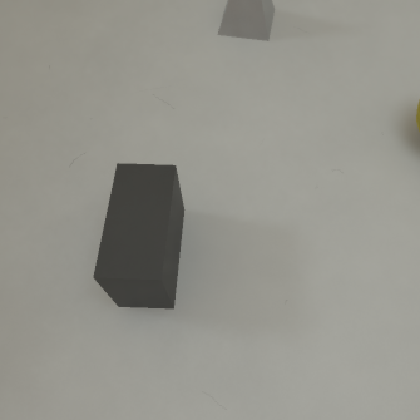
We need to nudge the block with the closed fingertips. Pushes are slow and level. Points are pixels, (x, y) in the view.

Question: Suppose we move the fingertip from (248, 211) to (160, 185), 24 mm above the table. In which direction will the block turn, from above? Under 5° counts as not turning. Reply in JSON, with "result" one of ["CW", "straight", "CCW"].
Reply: {"result": "CCW"}
